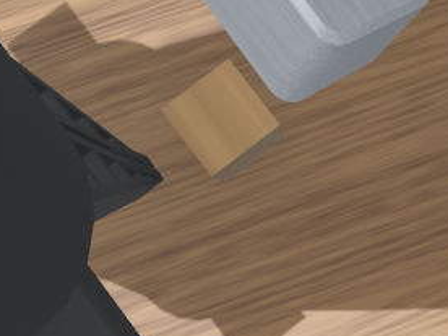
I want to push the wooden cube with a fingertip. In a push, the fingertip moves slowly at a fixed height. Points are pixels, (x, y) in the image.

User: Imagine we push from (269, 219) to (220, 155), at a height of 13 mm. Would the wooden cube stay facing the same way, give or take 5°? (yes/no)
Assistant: no

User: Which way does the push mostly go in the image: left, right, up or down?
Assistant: up
